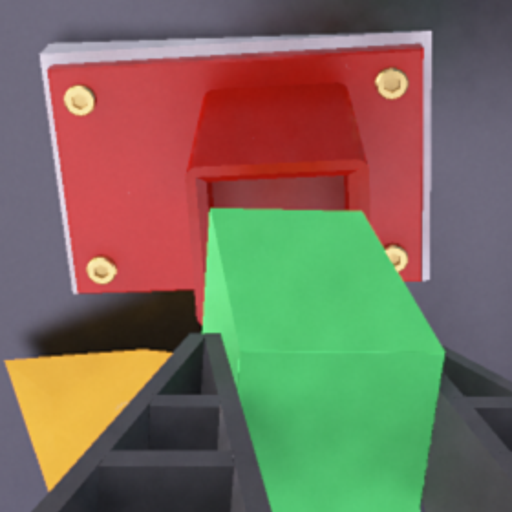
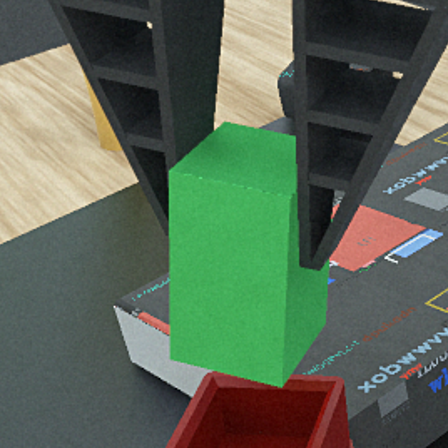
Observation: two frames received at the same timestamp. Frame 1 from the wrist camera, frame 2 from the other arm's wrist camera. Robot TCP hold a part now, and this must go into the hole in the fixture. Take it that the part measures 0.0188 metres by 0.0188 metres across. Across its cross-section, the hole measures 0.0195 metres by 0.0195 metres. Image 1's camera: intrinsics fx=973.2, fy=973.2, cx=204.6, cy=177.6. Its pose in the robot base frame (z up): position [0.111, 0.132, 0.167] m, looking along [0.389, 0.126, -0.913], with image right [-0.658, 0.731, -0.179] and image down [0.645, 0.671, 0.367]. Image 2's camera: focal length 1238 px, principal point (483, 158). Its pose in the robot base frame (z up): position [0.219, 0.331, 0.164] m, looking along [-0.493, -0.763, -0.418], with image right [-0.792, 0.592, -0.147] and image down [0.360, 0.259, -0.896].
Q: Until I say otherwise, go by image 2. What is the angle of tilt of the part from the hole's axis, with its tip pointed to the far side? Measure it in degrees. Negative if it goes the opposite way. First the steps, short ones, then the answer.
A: If it were straight, the part would be seen about 57° from end-on
It's seen about 55° from end-on
Its back end leans 57 - 55 = 2° to the near side, so its tip points to the far side
Answer: 2

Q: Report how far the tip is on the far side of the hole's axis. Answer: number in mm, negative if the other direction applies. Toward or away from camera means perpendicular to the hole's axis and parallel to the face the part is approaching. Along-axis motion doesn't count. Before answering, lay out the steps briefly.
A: Image 2: tip at (250, 341), hole at (256, 418)
Image 1: tip at (280, 278), hole at (280, 247)
Let g be the gap along the axis, d the offset away from image 2's camera, and s the offset to the right in image 2
s ≈ 0.7 mm
In image 2 it looks 12.3 mm out along the axis: 0.8 g + 0.6 d = 12.3
In image 1 it looks 4.0 mm out along the axis: 0.43 g - 0.83 d - 0.34 s = 4.0
Solving: g = 13.8 mm, d = 2.1 mm
Answer: 2.1

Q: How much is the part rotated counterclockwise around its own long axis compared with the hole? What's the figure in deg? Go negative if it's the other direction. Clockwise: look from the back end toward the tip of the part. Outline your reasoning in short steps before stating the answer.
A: Across its tip, its midline runs from (196, 328) to (304, 354)
Matched to the hole, that would run from (193, 332) to (307, 350)
So it's rolled about 7° clockwise
Answer: -7
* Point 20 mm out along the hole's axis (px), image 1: (281, 318)
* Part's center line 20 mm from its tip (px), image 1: (307, 362)
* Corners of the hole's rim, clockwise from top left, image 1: (205, 185), (349, 178), (352, 306), (215, 311)
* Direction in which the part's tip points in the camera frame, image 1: [-0.07, -0.35, 0.93]
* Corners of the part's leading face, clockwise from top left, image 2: (221, 299), (325, 324), (282, 388), (170, 360)
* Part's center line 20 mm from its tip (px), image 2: (253, 235)
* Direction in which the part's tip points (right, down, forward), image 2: [-0.11, 0.89, 0.44]
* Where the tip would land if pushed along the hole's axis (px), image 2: (259, 410)
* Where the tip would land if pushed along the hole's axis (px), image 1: (279, 233)
